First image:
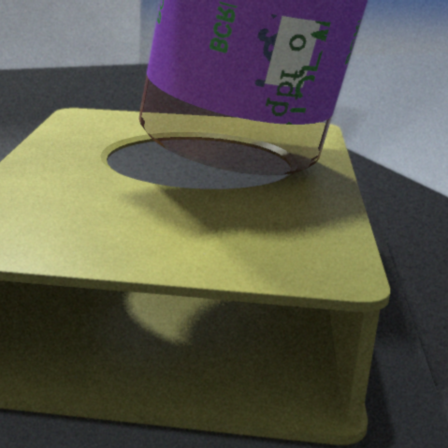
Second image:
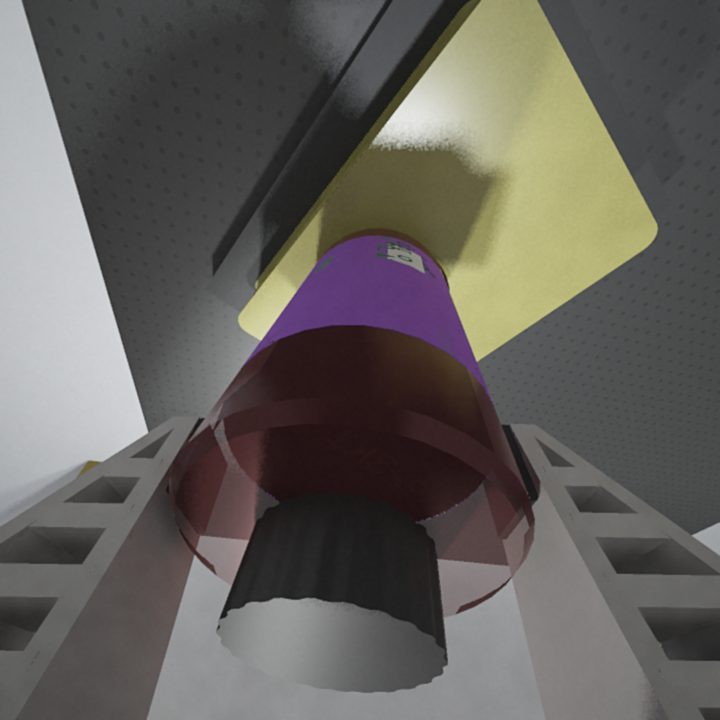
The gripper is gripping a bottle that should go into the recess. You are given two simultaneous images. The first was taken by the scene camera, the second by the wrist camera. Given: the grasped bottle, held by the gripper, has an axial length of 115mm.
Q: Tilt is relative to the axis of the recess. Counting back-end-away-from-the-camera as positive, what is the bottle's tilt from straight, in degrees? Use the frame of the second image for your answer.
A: -9 degrees
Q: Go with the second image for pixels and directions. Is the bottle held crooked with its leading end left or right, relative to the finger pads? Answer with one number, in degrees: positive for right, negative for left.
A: 5
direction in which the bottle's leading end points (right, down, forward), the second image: [0.09, -0.53, 0.85]
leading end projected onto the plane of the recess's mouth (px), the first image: (226, 161)
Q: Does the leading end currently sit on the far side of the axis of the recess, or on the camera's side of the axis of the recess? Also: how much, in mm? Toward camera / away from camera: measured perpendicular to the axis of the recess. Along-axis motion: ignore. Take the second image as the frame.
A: 8.3 mm to the camera's side
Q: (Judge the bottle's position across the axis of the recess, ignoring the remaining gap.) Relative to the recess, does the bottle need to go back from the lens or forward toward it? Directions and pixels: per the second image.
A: Back from the lens, 8.3 mm.
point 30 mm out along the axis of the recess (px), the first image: (204, 56)
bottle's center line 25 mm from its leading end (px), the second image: (373, 323)
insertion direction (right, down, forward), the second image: [0.01, -0.65, 0.76]
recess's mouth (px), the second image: (386, 305)
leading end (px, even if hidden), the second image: (376, 297)
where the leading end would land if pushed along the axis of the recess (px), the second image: (376, 289)
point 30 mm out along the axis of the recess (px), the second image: (390, 347)
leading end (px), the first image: (227, 139)
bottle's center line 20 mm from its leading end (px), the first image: (243, 73)
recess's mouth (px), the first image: (198, 157)
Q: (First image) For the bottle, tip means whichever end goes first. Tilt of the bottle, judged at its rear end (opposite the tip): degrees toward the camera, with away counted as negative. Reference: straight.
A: 4°
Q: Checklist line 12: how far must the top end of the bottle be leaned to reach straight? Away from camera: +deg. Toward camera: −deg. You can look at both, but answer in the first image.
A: 4°
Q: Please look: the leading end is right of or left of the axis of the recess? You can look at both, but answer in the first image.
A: right
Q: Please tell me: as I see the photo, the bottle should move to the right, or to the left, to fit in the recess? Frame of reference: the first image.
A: To the left
